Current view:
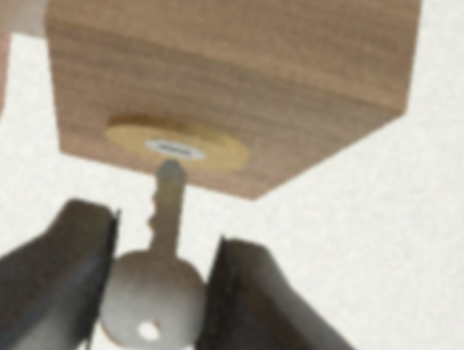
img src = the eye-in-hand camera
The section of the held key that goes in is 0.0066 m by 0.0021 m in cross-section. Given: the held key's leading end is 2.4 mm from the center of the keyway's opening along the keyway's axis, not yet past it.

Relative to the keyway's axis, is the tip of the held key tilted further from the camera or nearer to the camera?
Further
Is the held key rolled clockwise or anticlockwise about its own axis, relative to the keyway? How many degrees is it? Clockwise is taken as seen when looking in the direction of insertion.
Unclear from this view: probably between 21° clockwise and 18° anticlockwise. I'd look again from closer, or from another side.
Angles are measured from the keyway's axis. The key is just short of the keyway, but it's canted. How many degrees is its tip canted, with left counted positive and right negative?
+5°
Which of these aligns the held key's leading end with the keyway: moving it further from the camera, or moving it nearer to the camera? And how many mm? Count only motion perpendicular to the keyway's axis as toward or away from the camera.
Can't tell exactly from this view: probably between 7 mm nearer and 4 mm further. I'd look again from closer, or from another side.
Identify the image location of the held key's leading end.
(171, 161)
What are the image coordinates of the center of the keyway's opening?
(174, 149)
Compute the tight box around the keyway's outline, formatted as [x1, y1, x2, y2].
[157, 144, 191, 154]
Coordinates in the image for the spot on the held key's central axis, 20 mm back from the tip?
(159, 250)
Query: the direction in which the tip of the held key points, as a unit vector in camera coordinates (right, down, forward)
[0.14, -0.90, 0.41]
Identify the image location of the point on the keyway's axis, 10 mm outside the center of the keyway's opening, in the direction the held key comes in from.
(163, 197)
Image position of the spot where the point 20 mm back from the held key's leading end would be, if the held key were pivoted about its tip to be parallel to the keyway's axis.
(149, 257)
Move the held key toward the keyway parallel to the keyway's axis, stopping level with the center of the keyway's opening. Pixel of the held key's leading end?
(174, 150)
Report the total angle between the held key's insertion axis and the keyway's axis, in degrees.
20
